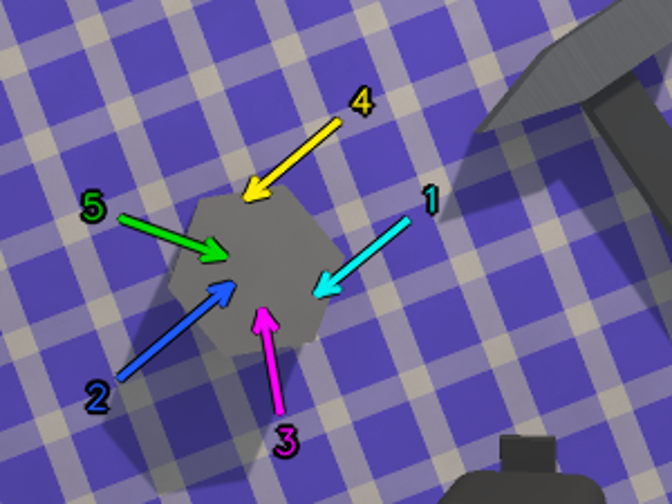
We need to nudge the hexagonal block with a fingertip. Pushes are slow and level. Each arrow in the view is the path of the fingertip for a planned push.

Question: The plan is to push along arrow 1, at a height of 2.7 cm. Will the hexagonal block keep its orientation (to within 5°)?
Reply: No.

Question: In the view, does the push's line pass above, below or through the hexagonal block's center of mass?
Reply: Below it

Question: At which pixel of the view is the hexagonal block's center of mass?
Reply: [255, 268]
